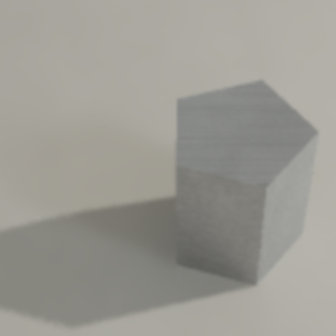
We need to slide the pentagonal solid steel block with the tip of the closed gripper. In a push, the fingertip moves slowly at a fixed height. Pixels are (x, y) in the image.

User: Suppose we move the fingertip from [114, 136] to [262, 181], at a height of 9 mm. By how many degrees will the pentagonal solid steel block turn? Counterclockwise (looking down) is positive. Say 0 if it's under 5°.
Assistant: -34
